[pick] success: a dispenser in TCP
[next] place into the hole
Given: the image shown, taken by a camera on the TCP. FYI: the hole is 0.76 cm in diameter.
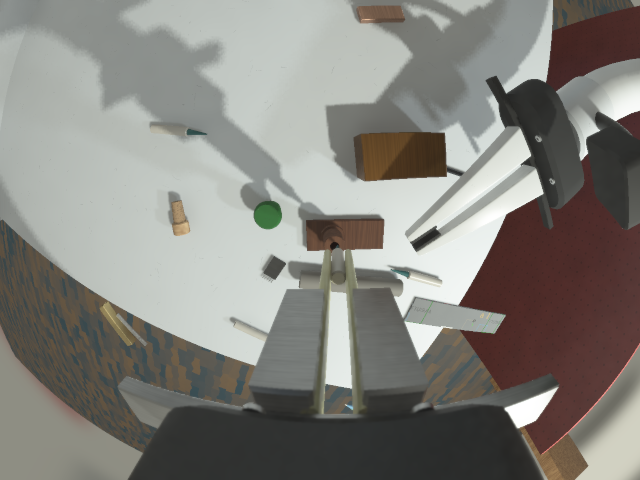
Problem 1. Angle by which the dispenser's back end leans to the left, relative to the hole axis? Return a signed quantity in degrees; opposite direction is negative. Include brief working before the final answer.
Tip at (337, 245)
50 mm back along its center line: (338, 269)
If it were straight, that would be at (344, 273)
The difference has a component of 5.4 px to the left
At about 1.64 px/mm, that's 5.4 / 1.64 = 3.3 mm
Its back end leans asin(3.3 / 50) = 4° that way, so its tip points to the right
Answer: 4
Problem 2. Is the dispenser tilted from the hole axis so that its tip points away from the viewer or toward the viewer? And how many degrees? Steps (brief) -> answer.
Tip at (337, 245)
50 mm back along its center line: (338, 269)
If it were straight, that would be at (344, 273)
The difference has a component of 5.9 px toward the viewer
At about 1.46 px/mm, that's 5.9 / 1.46 = 4.0 mm
Its back end leans asin(4.0 / 50) = 5° that way, so its tip points away from the viewer
Answer: Away, 5 deg
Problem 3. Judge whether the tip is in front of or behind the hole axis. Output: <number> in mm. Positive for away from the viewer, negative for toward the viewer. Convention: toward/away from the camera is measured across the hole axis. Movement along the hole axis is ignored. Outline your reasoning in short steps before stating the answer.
Tip at (337, 245), hole at (334, 246)
Gap along the axis ≈ 1.8 mm
Pushed straight in, it lands at (337, 244)
Its miss has a component of 0.9 px toward the viewer
Scale that way ≈ 1.17 px/mm
Offset = 0.9 / 1.17 = 0.8 mm
Answer: -0.8
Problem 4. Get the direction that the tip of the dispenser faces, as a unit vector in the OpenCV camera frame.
[0.06, -0.27, 0.96]
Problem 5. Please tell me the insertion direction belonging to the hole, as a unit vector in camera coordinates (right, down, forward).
[-0.02, -0.33, 0.95]
